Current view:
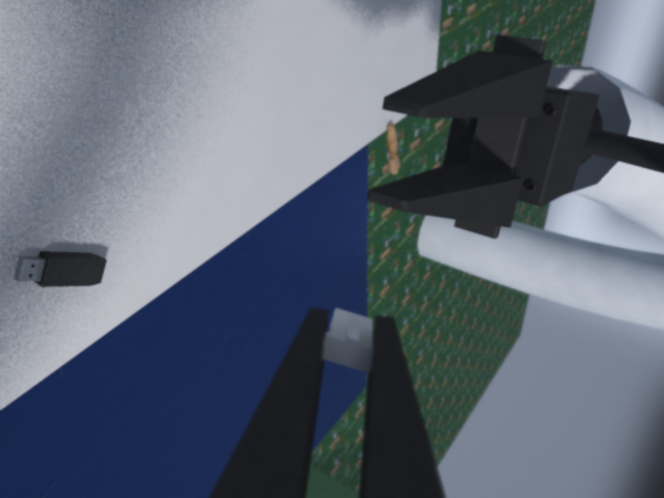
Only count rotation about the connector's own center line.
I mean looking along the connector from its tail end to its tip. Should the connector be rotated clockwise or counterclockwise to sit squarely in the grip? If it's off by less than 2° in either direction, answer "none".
counterclockwise
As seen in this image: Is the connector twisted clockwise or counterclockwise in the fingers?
clockwise
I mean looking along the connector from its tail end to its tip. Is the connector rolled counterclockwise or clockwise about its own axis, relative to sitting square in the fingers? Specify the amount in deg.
clockwise, 11°
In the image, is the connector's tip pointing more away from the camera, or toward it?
away
